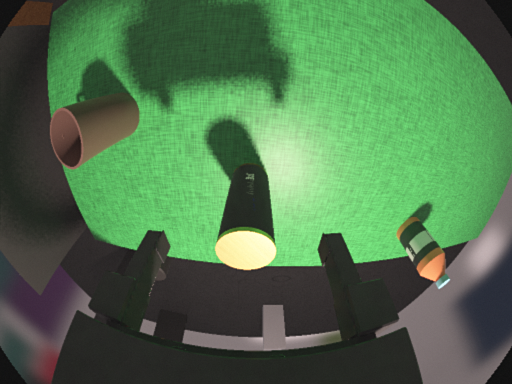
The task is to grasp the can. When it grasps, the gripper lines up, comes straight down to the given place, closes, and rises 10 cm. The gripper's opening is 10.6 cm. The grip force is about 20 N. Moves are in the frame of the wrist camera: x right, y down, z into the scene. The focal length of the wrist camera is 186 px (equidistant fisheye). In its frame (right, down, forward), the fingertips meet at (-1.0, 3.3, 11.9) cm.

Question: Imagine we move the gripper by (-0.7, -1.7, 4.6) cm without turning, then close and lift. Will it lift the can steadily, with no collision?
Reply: No
